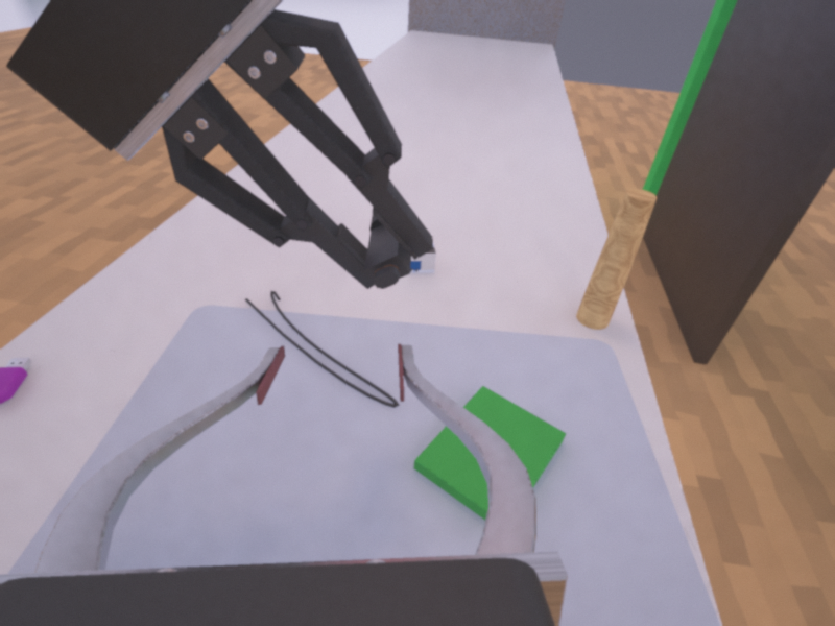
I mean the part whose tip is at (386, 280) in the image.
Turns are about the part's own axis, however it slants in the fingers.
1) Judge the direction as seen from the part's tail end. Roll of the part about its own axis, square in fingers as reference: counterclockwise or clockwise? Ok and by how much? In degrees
counterclockwise, 8°
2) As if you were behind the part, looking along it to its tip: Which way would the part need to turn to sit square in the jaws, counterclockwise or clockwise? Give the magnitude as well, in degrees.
clockwise, 8°
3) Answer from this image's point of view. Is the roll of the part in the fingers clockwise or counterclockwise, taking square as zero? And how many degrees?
clockwise, 8°
